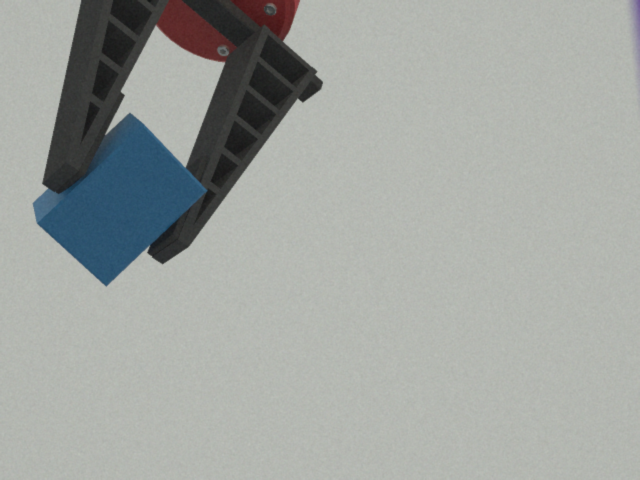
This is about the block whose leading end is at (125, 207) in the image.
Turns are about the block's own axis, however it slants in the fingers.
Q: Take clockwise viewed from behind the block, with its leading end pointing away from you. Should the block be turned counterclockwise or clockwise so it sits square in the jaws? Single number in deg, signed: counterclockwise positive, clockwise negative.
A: -10
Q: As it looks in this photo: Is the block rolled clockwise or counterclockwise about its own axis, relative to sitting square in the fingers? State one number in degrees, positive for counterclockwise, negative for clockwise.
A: -10
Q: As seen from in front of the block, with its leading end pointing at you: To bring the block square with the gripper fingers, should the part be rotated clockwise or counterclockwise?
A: Counterclockwise
